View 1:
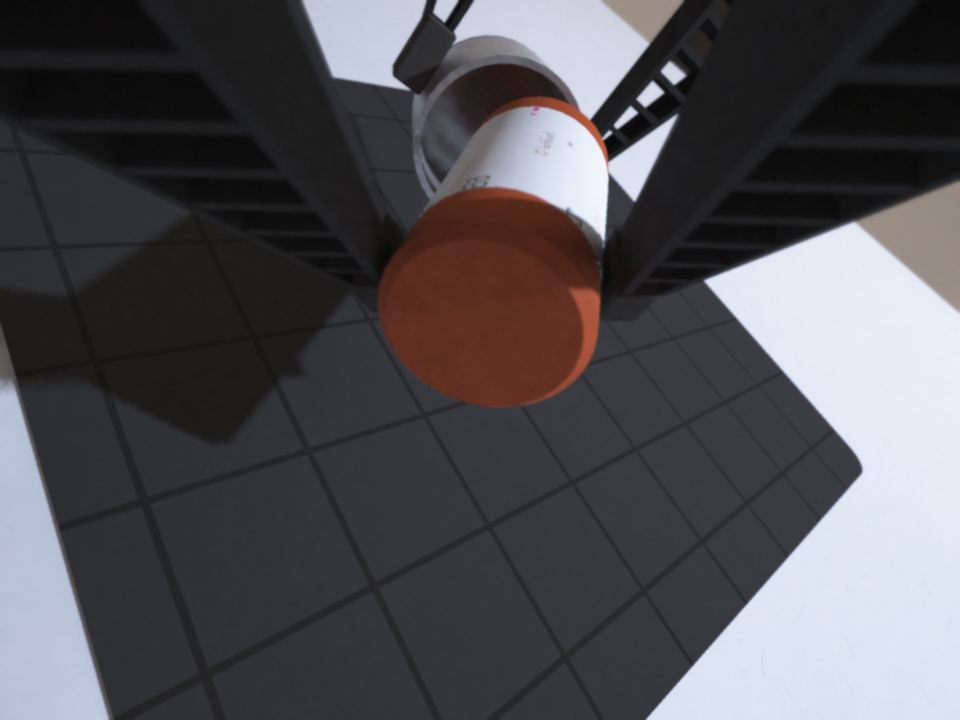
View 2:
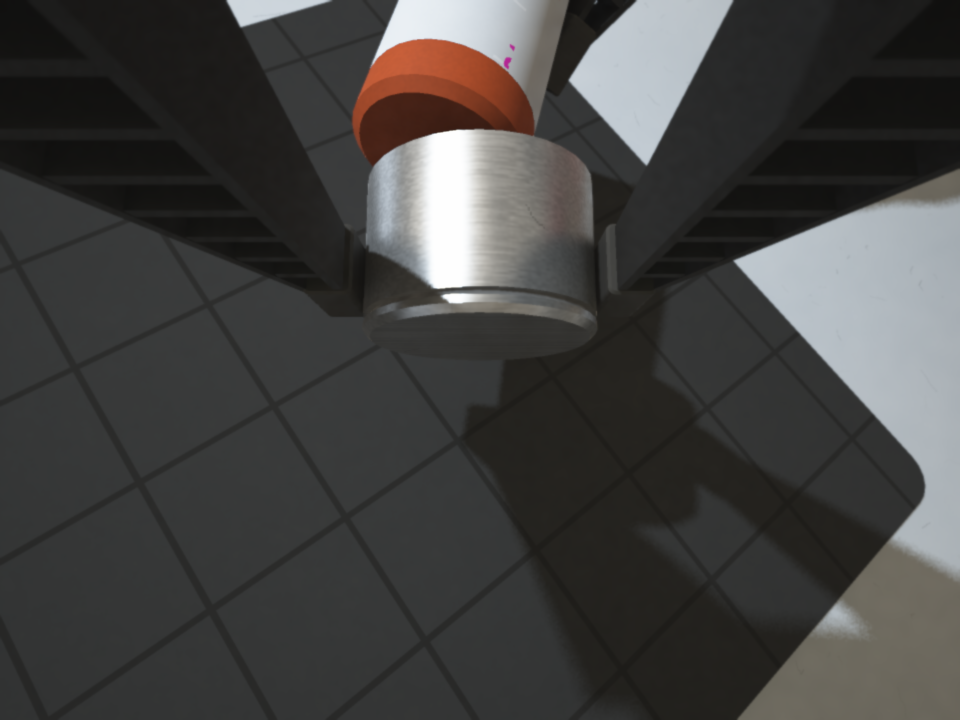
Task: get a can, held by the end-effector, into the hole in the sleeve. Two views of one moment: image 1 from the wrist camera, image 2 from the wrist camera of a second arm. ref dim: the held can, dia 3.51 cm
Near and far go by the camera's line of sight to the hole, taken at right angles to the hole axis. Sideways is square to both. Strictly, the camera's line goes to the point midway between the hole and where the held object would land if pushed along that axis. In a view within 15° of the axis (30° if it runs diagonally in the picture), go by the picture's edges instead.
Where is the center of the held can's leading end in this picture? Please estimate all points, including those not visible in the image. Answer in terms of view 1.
(537, 169)

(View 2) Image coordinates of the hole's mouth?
(479, 193)

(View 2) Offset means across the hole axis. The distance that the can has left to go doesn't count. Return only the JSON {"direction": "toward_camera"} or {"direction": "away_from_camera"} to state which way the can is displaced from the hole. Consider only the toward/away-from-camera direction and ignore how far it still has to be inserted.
{"direction": "toward_camera"}

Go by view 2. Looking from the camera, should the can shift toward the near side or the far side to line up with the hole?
Far side

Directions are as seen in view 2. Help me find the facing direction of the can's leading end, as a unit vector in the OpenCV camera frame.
[-0.23, 0.90, -0.37]

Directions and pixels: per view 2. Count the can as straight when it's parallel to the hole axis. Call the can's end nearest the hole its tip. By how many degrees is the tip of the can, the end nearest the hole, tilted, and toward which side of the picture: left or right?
14° to the left

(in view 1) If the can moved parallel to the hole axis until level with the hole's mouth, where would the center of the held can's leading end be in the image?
(532, 161)

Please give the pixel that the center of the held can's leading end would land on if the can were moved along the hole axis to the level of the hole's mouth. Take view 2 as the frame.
(435, 186)

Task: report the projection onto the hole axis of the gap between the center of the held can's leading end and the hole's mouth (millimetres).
6

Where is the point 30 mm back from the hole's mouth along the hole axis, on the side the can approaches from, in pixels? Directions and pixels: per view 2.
(479, 60)

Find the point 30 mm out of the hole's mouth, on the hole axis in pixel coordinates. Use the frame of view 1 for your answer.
(519, 196)

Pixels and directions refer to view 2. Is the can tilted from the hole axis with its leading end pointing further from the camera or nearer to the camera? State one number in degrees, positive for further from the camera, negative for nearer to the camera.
-11

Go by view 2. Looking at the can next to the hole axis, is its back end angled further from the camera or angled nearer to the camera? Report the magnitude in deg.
11° further

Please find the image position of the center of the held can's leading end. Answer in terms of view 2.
(436, 158)

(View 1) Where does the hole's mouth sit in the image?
(500, 151)

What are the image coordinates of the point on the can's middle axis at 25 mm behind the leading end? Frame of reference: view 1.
(523, 210)

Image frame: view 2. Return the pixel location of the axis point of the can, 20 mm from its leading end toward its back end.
(460, 84)
